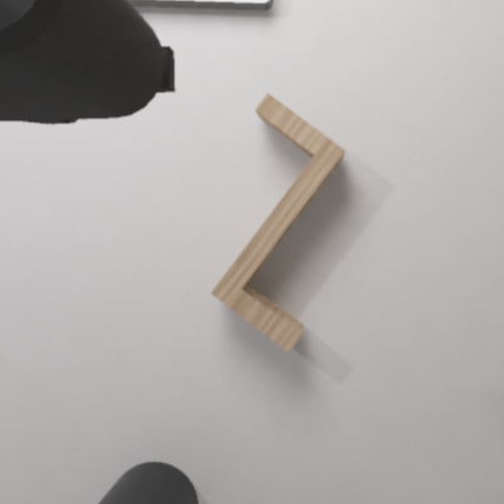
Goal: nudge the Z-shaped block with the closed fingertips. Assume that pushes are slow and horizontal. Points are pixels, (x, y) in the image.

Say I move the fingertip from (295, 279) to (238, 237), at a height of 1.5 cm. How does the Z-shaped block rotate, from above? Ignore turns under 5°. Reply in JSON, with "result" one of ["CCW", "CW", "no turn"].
{"result": "CW"}
